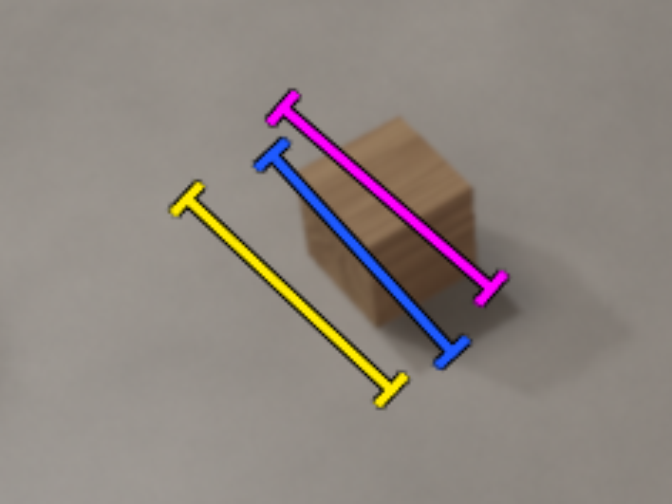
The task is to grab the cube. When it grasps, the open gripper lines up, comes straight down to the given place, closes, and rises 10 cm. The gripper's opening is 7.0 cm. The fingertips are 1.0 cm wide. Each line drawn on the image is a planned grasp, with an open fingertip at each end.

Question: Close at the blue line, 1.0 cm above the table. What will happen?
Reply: It's held firmly, and lifts cleanly.
